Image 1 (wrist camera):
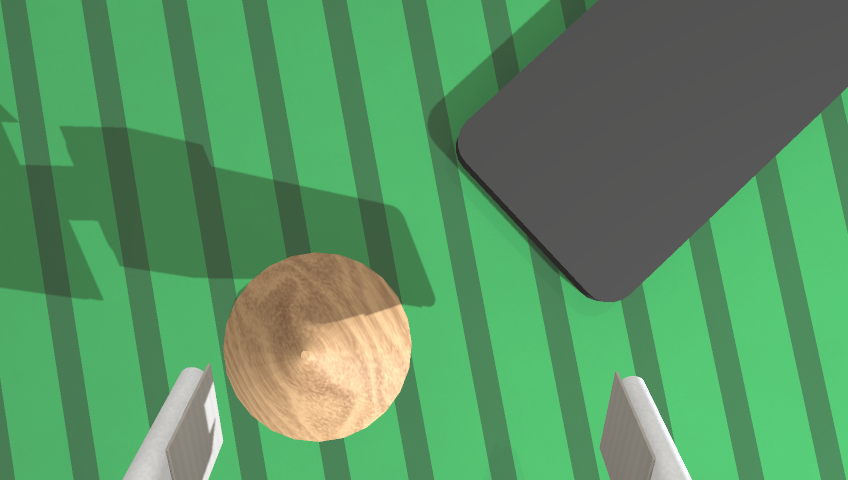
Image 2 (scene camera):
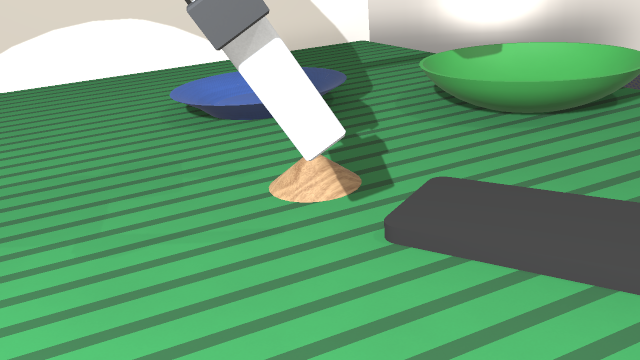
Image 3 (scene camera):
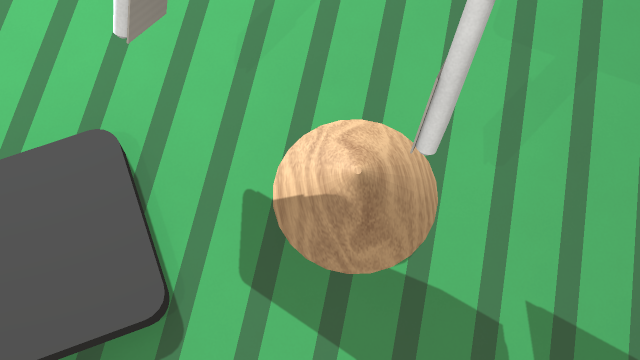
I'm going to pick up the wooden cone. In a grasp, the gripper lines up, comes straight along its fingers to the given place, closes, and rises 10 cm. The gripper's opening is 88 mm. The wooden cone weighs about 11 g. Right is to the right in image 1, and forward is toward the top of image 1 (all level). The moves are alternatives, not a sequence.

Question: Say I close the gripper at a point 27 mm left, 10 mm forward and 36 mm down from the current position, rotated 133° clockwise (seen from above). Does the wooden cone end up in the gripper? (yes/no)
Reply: no

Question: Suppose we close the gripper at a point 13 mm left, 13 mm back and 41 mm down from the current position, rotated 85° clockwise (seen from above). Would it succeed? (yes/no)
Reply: no

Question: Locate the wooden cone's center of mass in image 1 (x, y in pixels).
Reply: [314, 348]

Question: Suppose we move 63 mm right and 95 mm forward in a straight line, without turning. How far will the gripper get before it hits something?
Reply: All the way
